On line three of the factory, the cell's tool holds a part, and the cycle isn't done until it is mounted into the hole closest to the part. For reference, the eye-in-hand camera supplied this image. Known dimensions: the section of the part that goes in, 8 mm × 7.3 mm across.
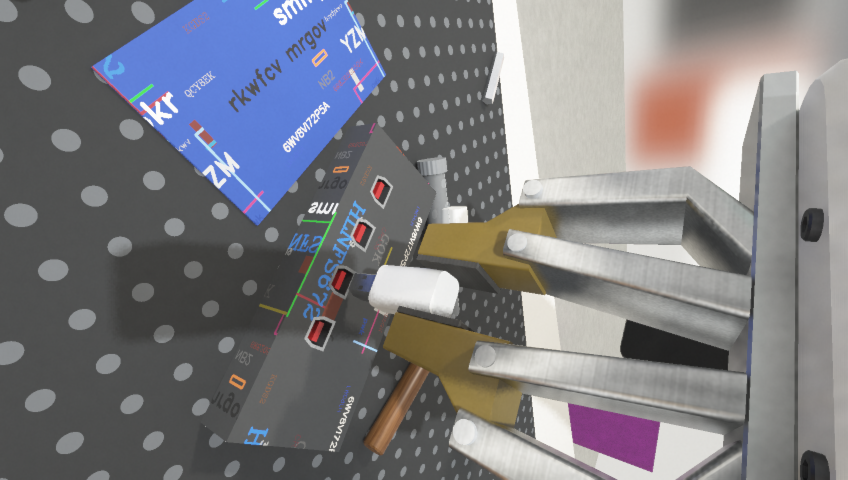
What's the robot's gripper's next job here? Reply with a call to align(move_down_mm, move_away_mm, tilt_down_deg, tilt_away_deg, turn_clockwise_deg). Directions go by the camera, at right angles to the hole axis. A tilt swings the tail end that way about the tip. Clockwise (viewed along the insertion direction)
align(-0.4, 0.7, 3, 5, 0)
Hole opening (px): (342, 280)
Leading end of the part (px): (358, 285)
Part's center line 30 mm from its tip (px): (428, 294)
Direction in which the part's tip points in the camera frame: [-0.76, -0.01, 0.65]
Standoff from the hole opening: 9.1 mm
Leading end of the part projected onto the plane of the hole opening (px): (340, 281)
